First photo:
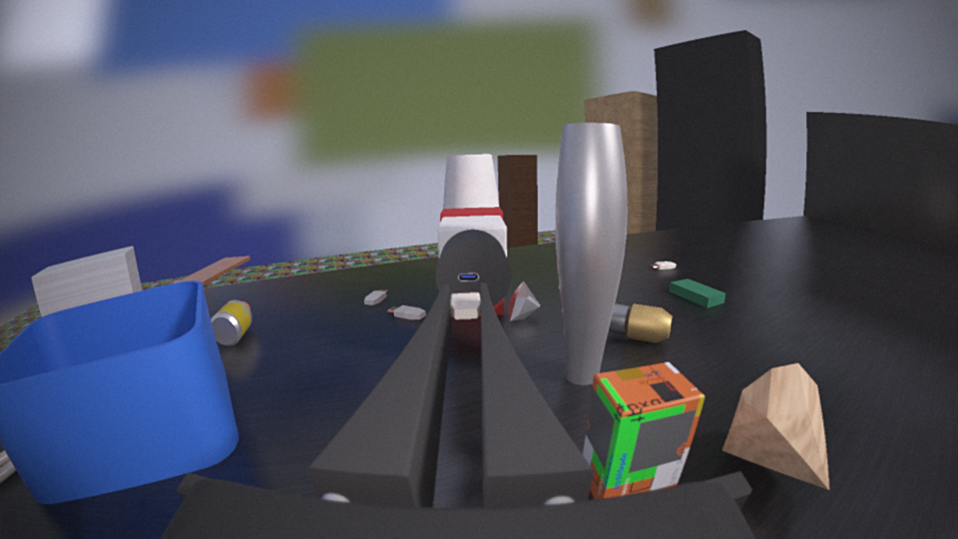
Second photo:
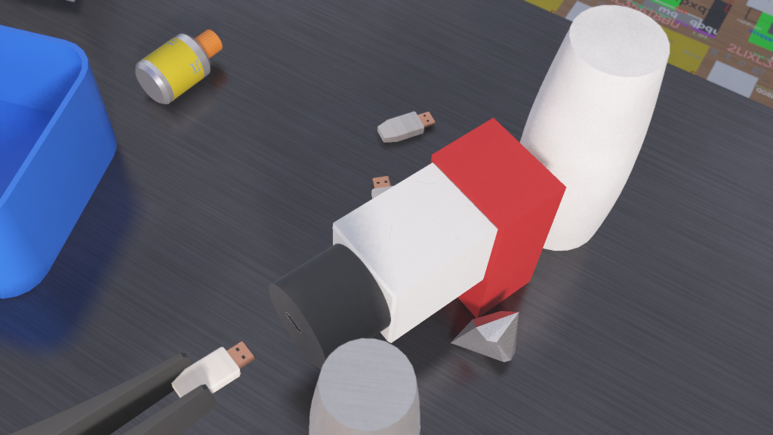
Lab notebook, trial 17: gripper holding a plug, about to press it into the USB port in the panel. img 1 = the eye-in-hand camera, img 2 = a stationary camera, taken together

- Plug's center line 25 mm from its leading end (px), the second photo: [185, 389]
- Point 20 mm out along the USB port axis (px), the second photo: [244, 353]
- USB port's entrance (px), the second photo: [293, 322]
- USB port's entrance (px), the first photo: [468, 277]
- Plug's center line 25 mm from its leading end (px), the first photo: [465, 311]
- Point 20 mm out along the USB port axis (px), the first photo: [468, 290]
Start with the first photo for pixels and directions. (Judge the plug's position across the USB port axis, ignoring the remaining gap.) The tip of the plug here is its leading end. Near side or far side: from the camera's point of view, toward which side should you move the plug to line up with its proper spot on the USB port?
Near side
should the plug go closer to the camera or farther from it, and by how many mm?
closer to the camera, 2.5 mm
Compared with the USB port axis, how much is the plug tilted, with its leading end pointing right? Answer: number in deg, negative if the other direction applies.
-1
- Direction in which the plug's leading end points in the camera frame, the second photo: [0.77, -0.46, 0.45]
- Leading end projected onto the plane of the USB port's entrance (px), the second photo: [291, 322]
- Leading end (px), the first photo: [465, 294]
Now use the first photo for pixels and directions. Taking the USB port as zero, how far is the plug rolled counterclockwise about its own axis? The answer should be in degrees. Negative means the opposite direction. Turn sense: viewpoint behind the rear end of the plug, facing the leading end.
0
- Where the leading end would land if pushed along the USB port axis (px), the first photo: [465, 282]
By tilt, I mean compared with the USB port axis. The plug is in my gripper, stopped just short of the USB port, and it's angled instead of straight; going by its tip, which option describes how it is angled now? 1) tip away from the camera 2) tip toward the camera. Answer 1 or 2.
1
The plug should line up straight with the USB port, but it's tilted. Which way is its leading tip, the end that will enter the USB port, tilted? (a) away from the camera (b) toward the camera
a
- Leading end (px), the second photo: [248, 349]
